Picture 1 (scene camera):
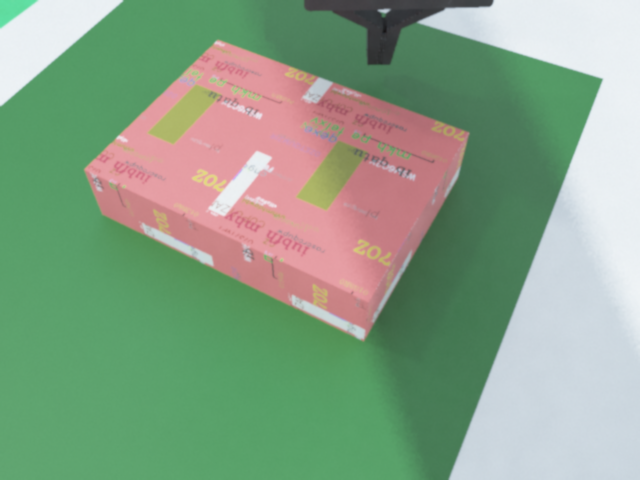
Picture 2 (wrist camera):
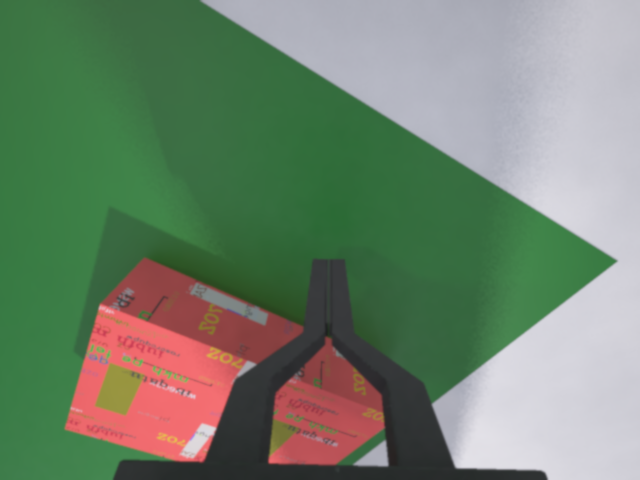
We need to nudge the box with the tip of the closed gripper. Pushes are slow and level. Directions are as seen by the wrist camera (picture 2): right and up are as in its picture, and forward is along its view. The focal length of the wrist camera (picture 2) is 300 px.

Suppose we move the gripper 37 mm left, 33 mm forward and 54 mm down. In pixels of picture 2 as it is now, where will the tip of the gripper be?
[252, 369]

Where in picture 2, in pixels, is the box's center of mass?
[232, 394]

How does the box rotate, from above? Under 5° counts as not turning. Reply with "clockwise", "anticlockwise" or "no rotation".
no rotation

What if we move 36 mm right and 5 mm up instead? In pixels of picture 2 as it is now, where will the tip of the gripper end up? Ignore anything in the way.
[422, 253]

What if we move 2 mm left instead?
[323, 266]

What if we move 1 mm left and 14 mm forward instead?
[324, 263]

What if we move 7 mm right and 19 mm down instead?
[346, 316]

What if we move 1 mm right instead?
[331, 266]
